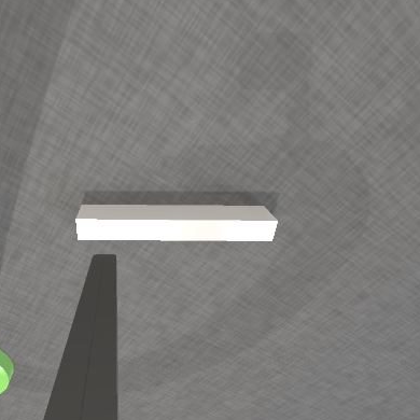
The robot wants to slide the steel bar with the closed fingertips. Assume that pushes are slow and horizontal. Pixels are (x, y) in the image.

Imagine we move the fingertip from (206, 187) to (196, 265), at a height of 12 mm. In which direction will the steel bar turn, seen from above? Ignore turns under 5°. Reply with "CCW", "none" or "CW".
CW
